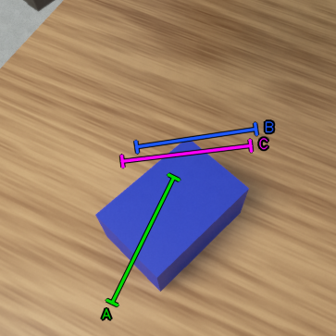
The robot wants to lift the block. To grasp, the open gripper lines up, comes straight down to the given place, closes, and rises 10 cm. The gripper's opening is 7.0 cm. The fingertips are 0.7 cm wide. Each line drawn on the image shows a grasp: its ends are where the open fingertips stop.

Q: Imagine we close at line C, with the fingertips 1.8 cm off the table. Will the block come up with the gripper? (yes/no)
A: no
